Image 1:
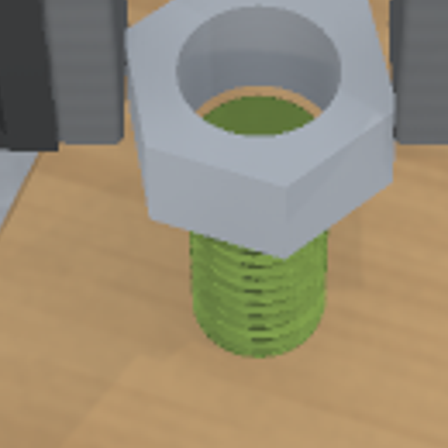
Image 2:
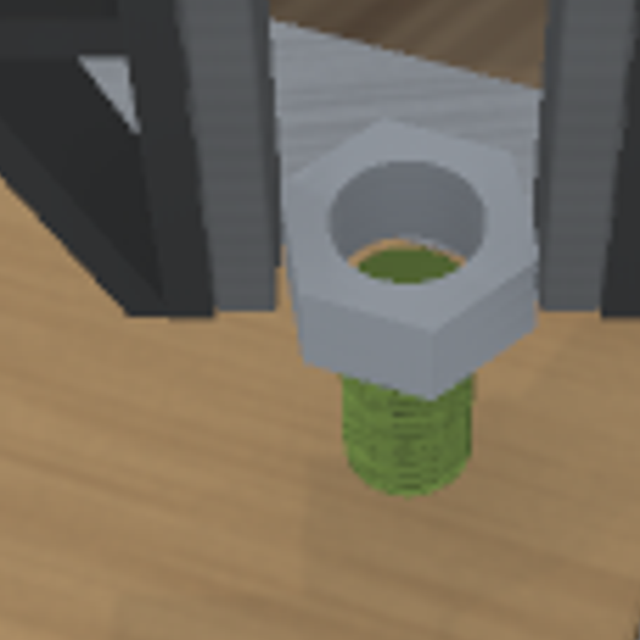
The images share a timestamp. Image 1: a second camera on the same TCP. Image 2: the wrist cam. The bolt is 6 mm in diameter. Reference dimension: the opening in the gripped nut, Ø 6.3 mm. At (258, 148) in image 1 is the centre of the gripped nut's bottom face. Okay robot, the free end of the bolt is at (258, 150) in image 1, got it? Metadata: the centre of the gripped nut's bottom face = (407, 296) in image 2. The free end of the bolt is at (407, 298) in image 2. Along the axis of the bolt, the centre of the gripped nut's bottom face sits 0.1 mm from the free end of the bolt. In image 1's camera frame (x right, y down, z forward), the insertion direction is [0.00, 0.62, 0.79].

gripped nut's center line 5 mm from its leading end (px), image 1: (258, 71)
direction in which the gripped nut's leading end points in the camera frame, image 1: [0.00, 0.62, 0.79]
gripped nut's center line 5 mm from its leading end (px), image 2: (407, 222)
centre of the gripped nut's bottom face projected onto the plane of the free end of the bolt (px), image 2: (407, 298)
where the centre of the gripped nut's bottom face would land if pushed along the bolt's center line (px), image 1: (258, 150)
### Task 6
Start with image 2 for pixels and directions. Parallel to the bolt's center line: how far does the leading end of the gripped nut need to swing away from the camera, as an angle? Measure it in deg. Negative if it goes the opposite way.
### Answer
0.0
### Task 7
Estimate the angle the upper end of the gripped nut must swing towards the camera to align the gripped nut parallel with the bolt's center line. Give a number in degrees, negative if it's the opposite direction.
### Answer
0.0
